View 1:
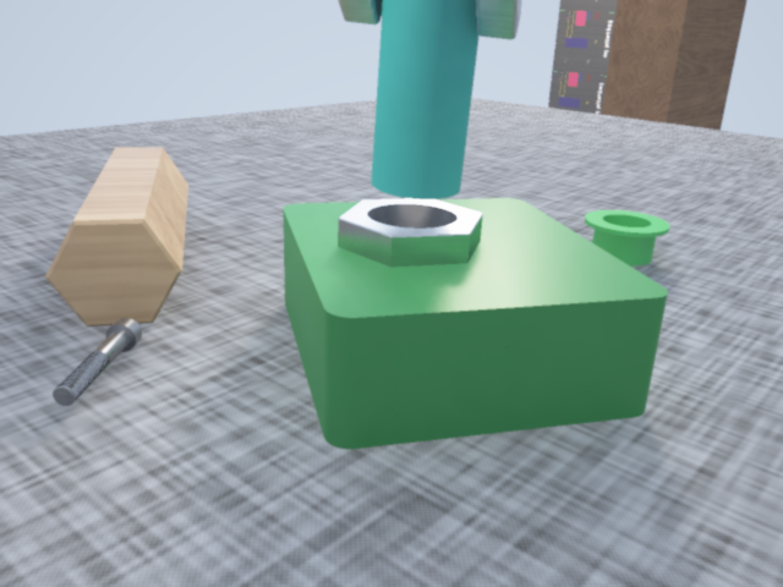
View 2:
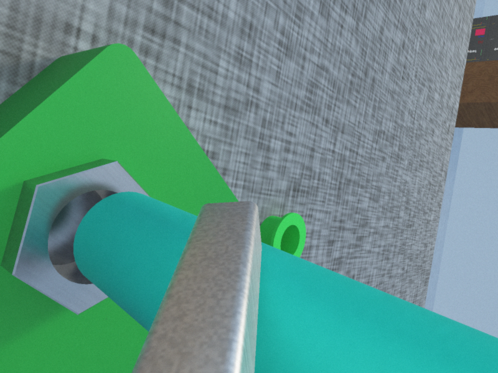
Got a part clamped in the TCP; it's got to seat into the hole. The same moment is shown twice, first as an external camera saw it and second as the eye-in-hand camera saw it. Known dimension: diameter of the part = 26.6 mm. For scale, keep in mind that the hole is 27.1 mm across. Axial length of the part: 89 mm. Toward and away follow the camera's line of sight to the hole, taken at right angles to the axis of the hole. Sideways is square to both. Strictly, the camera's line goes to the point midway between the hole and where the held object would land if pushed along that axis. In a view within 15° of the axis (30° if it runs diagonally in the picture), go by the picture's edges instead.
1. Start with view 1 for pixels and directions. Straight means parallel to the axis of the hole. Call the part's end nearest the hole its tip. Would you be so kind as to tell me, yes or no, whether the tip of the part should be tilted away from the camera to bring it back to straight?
No
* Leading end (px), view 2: (123, 238)

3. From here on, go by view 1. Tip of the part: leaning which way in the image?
Left

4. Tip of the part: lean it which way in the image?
Right
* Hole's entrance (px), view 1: (412, 215)
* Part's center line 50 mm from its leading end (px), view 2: (257, 319)
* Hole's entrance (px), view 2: (98, 237)

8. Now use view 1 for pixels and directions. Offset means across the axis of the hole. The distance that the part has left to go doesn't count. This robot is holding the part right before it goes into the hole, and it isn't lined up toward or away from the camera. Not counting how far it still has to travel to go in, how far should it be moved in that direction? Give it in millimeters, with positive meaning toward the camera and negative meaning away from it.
+3 mm

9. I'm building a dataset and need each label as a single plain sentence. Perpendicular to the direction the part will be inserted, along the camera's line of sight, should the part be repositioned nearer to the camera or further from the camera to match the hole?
It should be repositioned nearer to the camera.
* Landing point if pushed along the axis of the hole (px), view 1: (414, 212)
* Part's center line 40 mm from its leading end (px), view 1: (428, 43)
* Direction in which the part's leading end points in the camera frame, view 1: [-0.08, 0.90, 0.44]
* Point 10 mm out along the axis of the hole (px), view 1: (414, 182)
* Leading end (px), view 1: (415, 184)
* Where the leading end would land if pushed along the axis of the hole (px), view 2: (107, 232)
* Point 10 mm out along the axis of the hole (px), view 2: (117, 245)

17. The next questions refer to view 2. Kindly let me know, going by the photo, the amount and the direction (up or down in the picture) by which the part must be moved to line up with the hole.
Down, 2 mm

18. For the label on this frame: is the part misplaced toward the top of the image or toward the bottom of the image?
Top

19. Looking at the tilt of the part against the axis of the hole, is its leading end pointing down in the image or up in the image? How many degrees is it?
Up, 5°

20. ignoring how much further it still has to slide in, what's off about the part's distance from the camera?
it's too far

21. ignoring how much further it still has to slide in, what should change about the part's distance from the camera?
make it closer
